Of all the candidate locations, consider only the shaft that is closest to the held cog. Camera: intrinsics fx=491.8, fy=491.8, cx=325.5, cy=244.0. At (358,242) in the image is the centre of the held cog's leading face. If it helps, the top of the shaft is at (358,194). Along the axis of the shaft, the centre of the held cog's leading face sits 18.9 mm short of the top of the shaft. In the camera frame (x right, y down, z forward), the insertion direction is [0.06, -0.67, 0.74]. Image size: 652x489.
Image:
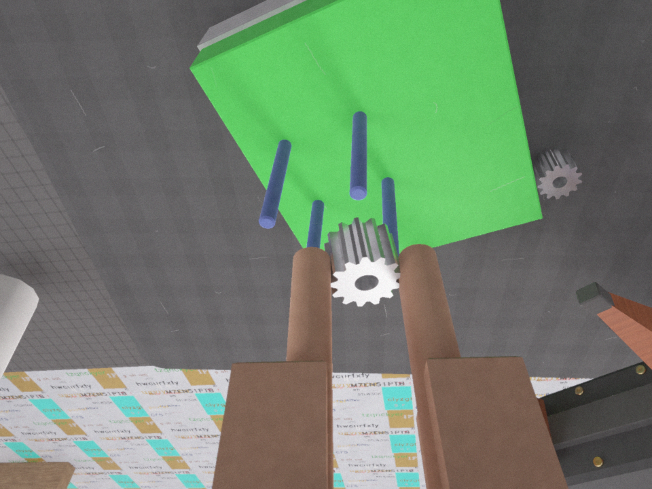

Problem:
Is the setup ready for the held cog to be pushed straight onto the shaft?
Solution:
No. Swing the held cog's back end 9° left and 3° closer to the camera, pivoting on its leading end. Shift the held cog 5 mm closer to the camera. Then guide it straight on.
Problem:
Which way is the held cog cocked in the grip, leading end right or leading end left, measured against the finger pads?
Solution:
Left
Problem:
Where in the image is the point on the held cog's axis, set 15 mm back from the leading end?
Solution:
(365,277)
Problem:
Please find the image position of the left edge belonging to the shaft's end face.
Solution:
(351,194)
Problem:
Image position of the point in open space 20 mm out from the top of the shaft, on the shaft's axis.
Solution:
(357,232)
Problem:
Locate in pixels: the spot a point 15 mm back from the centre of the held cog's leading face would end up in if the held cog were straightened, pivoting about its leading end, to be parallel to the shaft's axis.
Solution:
(357,276)
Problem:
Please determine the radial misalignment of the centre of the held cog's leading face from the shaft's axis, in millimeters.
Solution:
5 mm
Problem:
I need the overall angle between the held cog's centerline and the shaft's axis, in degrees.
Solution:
10°
